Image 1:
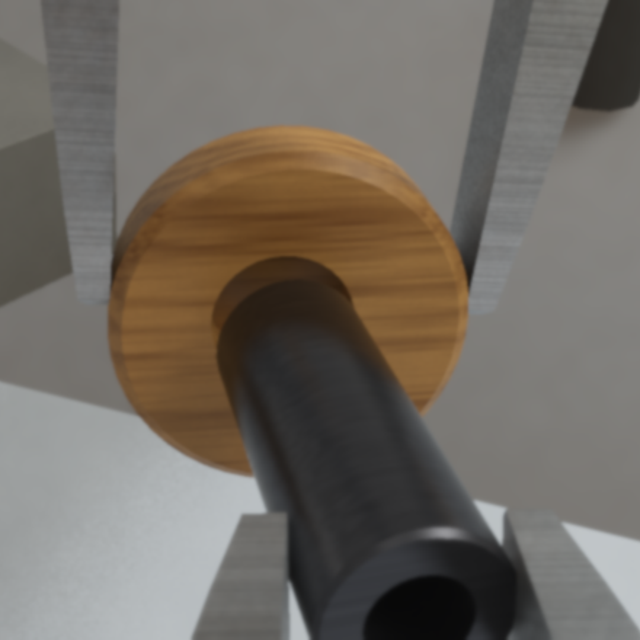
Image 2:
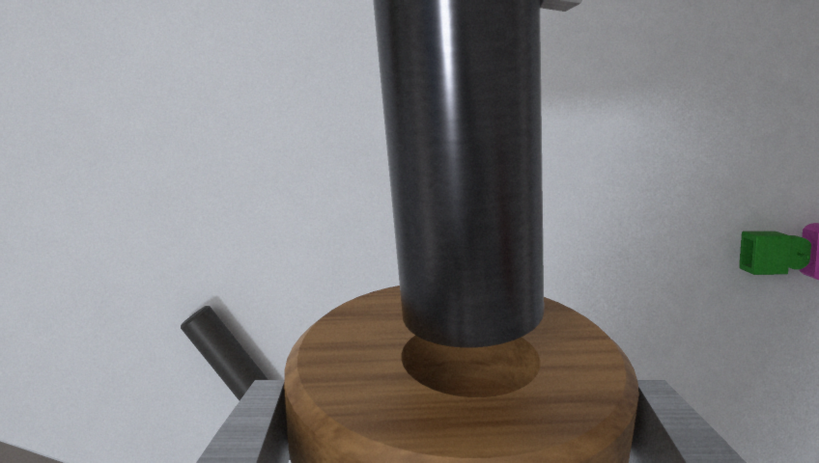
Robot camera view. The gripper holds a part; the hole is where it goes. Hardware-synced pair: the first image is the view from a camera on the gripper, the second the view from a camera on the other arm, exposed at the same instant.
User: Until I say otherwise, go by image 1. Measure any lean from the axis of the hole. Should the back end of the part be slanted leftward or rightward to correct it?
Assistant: It should be slanted leftward.
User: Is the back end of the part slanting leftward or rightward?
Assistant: It slants rightward.
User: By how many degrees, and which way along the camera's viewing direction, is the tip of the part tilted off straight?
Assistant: 2° toward the camera
